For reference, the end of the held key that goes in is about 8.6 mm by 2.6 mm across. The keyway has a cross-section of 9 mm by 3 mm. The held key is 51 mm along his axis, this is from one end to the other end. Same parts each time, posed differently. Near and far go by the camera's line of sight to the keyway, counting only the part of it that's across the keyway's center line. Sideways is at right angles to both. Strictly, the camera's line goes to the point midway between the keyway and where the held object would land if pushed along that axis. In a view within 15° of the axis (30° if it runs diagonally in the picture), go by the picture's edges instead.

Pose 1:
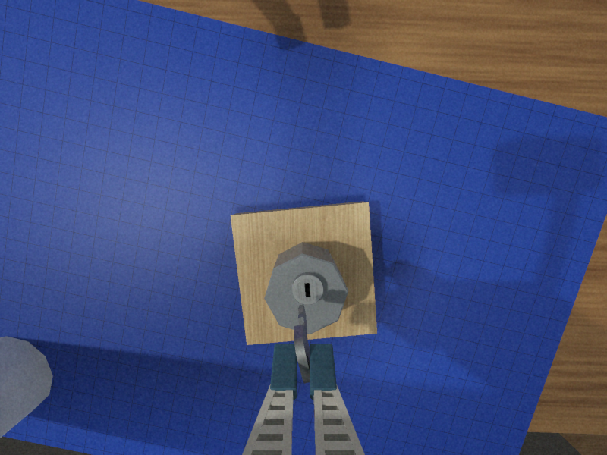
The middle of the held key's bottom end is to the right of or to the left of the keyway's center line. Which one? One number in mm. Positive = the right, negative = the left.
-3.4

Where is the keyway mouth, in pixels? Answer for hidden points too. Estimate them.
(307, 290)

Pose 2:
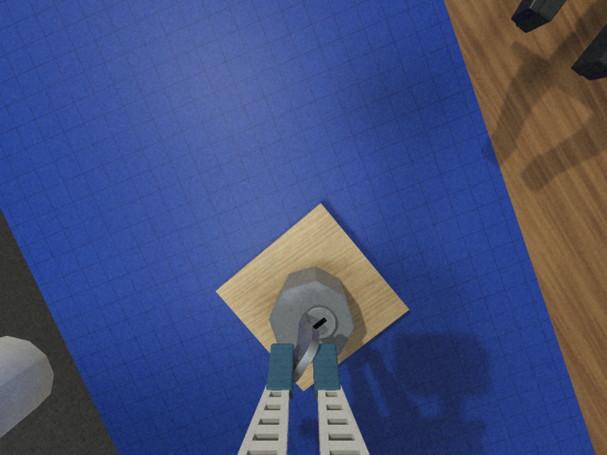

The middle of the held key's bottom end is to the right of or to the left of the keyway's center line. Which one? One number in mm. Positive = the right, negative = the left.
-8.4

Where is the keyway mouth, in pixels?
(319, 323)

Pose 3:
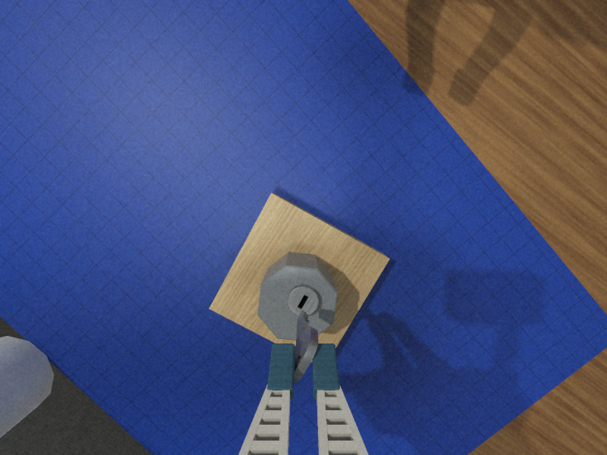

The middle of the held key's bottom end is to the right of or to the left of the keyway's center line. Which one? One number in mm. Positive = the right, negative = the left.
0.0

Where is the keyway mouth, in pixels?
(302, 301)

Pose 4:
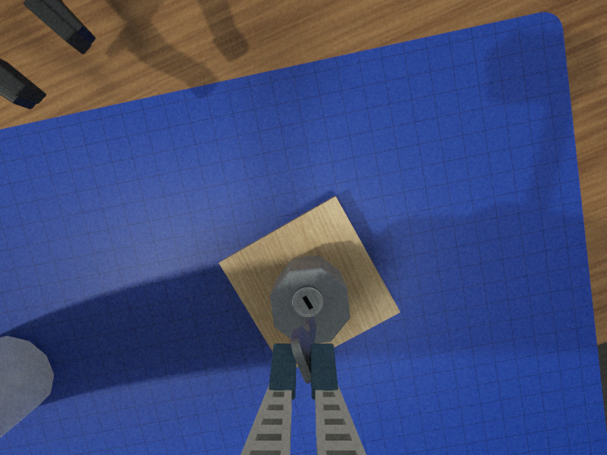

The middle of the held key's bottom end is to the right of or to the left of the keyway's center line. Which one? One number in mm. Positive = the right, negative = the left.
2.3

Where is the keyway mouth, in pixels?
(307, 302)

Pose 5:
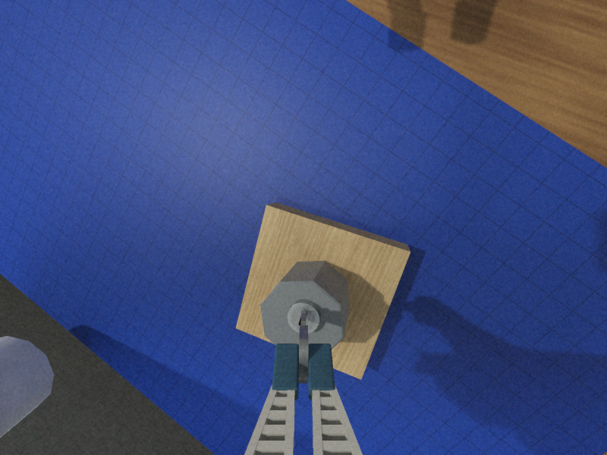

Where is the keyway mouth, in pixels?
(302, 319)

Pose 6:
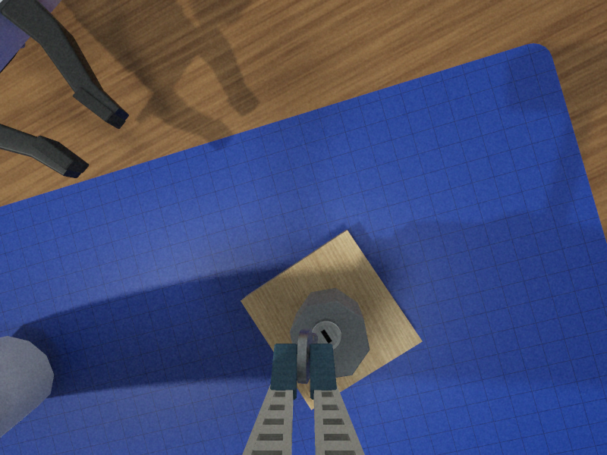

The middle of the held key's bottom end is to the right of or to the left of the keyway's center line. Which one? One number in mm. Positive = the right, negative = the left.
-6.4

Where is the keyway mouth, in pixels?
(326, 336)

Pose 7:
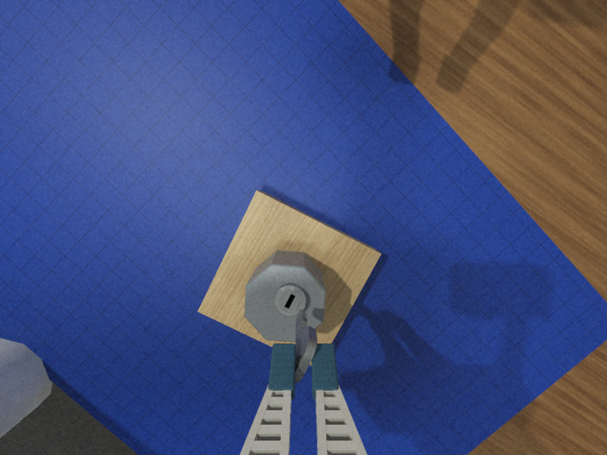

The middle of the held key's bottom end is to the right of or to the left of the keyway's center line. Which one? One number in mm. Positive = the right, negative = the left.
6.9

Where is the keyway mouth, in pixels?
(289, 301)

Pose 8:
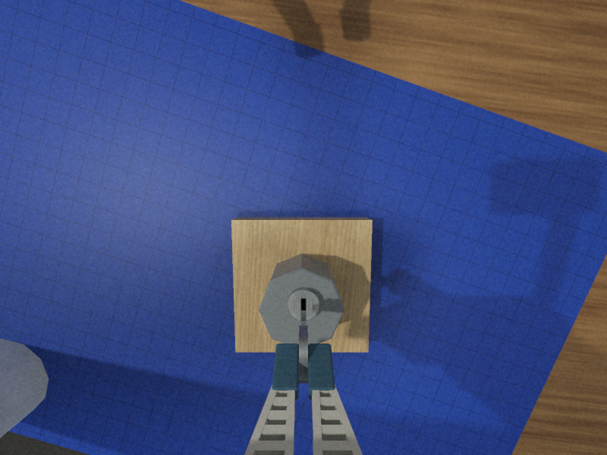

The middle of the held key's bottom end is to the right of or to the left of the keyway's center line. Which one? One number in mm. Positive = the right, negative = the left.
0.0

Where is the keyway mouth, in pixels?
(303, 305)
